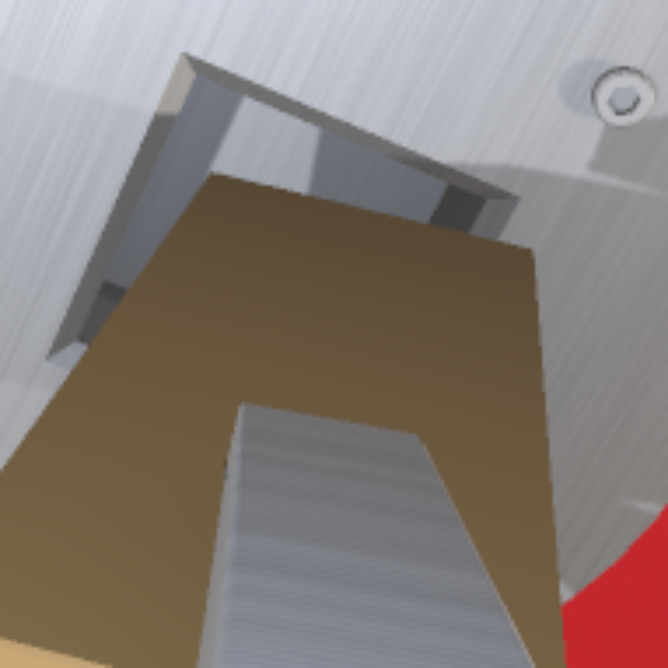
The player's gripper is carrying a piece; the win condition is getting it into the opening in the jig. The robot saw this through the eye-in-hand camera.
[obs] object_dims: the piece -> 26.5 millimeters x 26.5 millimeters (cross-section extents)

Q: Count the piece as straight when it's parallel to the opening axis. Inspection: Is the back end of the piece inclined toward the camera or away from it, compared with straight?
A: The back end is inclined 8° toward the camera.
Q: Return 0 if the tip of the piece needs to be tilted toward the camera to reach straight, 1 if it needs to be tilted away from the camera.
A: 0
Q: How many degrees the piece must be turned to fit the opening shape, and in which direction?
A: 12° clockwise
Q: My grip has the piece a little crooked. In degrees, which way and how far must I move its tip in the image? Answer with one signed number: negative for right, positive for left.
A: 7°
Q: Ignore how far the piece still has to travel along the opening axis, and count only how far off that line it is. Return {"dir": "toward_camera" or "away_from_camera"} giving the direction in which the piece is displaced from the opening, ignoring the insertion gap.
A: {"dir": "away_from_camera"}
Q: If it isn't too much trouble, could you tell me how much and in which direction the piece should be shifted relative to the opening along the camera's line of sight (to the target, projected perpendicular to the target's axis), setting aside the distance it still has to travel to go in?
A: 3 mm toward the camera
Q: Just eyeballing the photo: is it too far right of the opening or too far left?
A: It's too far right.
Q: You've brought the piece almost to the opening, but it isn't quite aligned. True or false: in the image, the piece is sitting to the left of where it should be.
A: False
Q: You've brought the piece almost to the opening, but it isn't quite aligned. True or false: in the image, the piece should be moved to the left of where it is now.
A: True
